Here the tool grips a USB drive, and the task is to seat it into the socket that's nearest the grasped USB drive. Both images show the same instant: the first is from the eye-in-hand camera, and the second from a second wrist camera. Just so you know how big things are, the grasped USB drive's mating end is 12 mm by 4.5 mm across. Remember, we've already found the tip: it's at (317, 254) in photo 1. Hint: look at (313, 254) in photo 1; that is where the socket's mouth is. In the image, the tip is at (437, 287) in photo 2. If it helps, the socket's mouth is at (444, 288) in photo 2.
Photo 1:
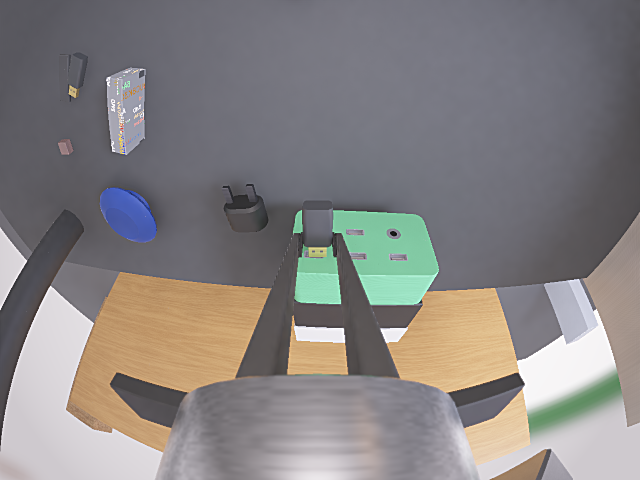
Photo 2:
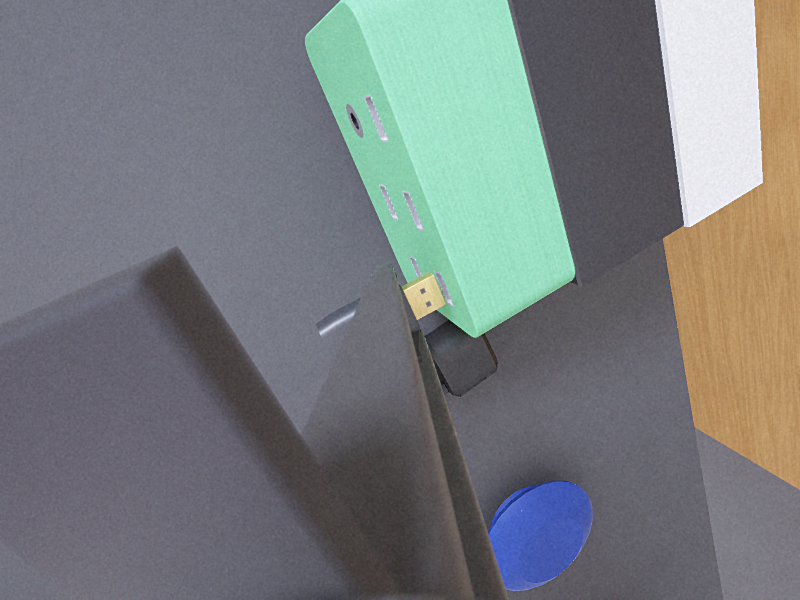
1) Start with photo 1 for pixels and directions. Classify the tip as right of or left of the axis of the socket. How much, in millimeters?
2.5 mm right
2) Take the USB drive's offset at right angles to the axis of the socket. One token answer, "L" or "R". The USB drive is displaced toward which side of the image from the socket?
R
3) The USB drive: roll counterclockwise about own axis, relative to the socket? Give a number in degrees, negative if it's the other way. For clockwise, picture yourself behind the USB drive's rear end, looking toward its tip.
3
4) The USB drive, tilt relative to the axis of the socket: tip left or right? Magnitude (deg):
0 degrees
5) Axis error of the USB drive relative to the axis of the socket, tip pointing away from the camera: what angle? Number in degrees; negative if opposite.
-3
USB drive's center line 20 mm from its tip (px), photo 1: (317, 233)
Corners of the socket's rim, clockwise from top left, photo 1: (305, 251), (323, 252), (322, 257), (304, 257)
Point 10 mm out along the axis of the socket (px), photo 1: (313, 245)
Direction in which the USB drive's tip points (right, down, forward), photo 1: [0.00, 0.73, 0.69]
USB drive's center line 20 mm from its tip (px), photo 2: (386, 315)
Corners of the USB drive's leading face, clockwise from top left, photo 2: (429, 271), (433, 274), (446, 304), (441, 300)
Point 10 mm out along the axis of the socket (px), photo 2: (420, 302)
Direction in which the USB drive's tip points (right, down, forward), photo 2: [0.87, -0.47, 0.13]
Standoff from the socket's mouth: 2.7 mm
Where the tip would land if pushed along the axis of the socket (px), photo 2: (444, 284)
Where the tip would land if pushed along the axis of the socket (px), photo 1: (317, 257)
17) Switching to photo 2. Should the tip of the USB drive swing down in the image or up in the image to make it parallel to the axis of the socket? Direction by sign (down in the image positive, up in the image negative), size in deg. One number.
-1
